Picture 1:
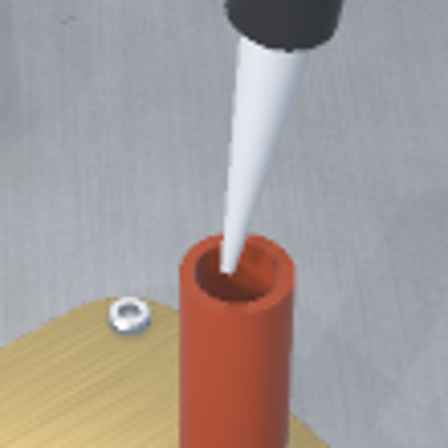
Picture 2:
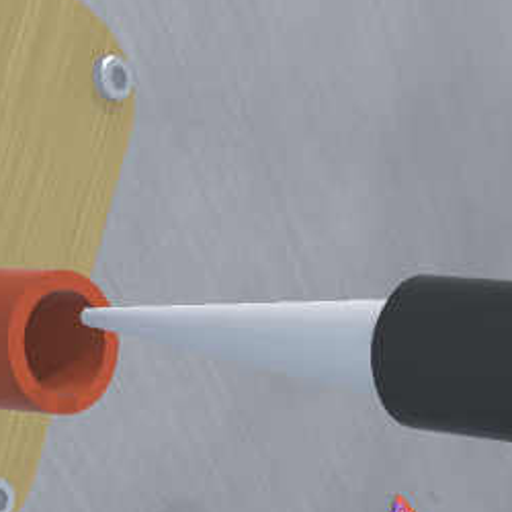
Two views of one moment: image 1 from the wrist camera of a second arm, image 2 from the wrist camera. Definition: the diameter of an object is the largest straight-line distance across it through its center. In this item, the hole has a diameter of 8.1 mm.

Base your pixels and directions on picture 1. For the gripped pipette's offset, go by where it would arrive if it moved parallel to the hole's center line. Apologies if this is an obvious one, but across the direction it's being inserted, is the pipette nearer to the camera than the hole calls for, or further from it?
nearer
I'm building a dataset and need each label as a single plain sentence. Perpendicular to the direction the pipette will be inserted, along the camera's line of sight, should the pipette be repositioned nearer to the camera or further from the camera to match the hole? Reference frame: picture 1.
It should be repositioned further from the camera.
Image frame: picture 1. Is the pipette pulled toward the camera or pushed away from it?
pulled
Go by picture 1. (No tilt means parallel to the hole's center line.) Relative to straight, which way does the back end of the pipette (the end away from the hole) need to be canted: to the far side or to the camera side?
Far side
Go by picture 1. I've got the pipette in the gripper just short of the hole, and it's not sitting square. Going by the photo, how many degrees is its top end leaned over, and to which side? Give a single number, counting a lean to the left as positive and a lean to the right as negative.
-7.5°
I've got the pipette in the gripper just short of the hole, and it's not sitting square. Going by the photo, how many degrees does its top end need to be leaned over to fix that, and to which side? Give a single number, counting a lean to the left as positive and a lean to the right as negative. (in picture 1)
7.5°
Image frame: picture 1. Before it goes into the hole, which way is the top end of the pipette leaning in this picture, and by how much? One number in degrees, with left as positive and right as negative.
-7.5°
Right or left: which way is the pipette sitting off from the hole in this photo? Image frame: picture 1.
left
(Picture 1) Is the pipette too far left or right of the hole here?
left
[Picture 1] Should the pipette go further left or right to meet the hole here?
right
